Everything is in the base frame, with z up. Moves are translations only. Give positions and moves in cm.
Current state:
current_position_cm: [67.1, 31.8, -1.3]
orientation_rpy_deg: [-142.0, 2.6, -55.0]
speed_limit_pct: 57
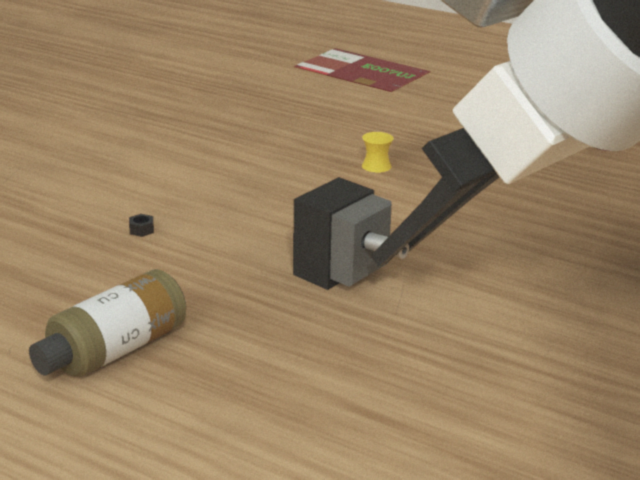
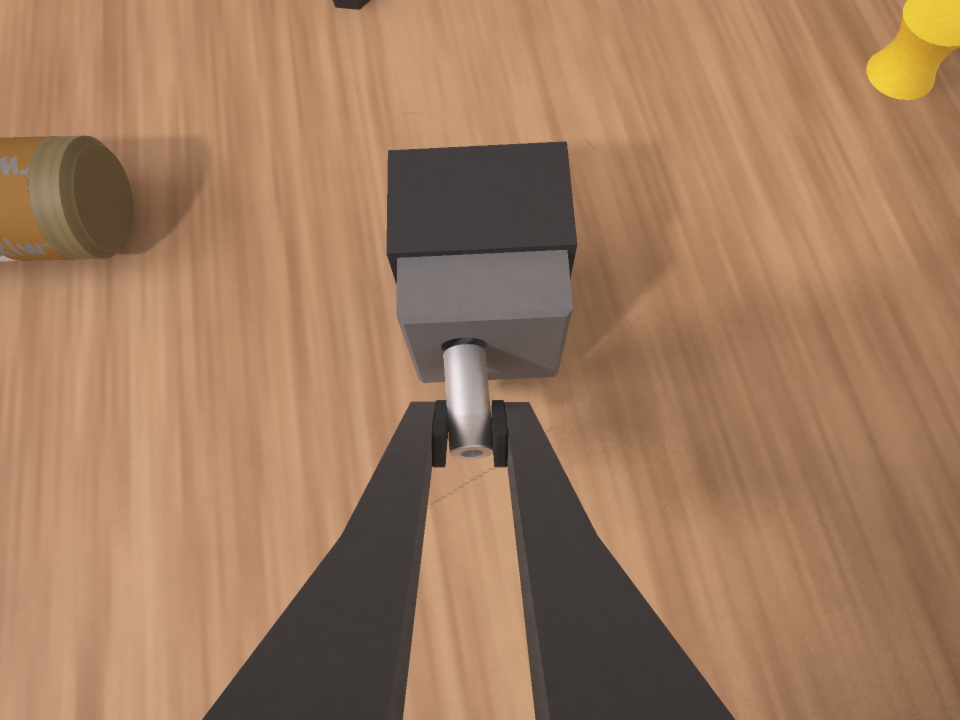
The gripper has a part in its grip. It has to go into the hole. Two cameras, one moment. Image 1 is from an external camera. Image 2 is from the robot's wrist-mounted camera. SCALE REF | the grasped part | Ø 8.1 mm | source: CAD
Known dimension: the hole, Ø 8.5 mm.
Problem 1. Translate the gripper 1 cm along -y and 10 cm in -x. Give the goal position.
[57.1, 30.8, -1.3]
